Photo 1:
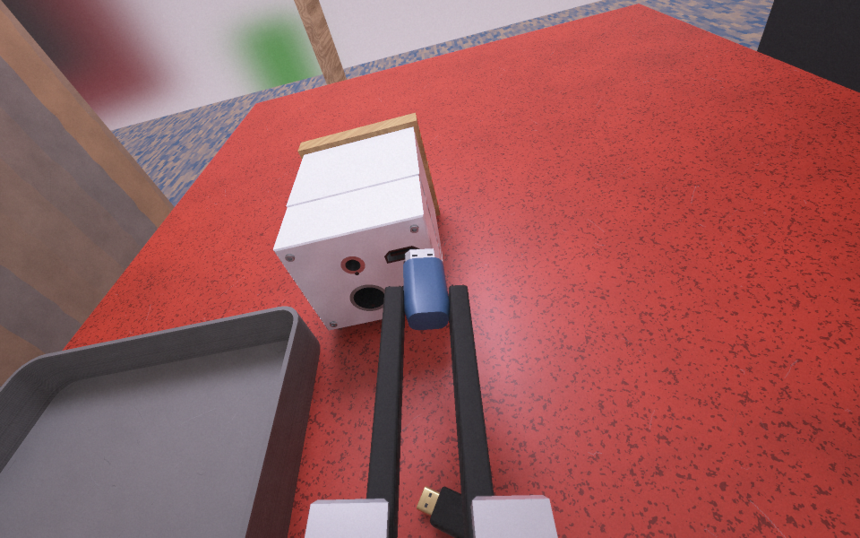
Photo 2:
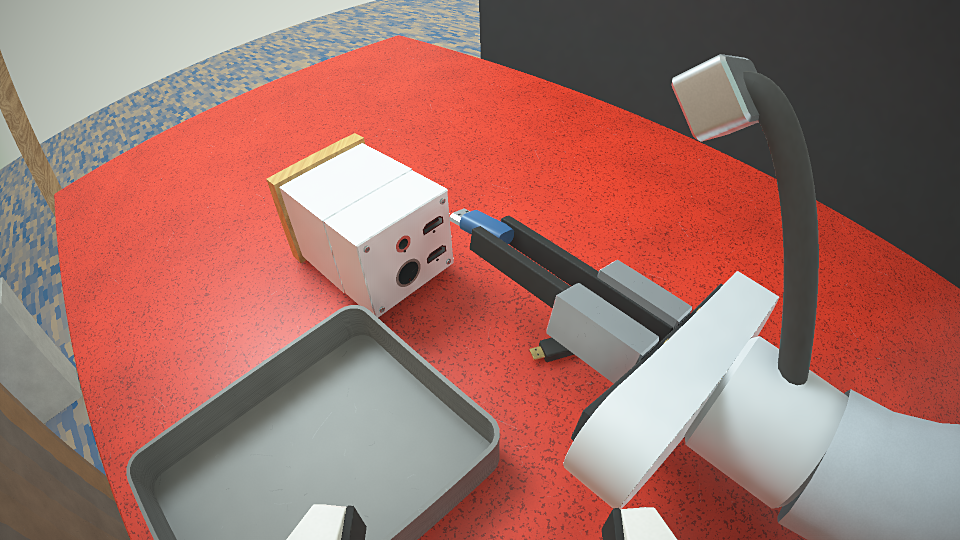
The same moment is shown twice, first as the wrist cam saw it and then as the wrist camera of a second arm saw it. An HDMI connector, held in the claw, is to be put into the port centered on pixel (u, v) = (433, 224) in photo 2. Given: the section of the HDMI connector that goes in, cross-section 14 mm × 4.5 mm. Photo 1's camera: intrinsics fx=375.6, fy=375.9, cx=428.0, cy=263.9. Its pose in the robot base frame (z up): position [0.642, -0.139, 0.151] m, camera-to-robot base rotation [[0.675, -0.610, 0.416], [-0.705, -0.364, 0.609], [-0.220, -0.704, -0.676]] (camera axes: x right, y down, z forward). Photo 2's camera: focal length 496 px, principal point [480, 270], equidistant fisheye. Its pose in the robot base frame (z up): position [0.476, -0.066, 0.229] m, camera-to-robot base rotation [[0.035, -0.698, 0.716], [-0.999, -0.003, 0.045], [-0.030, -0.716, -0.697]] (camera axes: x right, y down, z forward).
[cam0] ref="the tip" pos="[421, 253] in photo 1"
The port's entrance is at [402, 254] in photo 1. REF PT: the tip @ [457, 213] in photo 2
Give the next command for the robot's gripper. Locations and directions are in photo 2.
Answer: Tilt the HDMI connector's back end 2° down in the image and 2° away from the camera, pivoting on its tip. Roll it 12° counterclockwise, as seen from its back end. Shift the HDMI connector 13 mm down in the image. Then guide it straight in.
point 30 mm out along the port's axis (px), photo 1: [404, 303]
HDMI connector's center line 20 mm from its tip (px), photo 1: [425, 285]
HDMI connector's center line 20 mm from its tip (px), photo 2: [482, 226]
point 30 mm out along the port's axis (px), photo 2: [468, 246]
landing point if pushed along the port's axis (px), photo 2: [444, 206]
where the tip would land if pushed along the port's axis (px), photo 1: [420, 235]
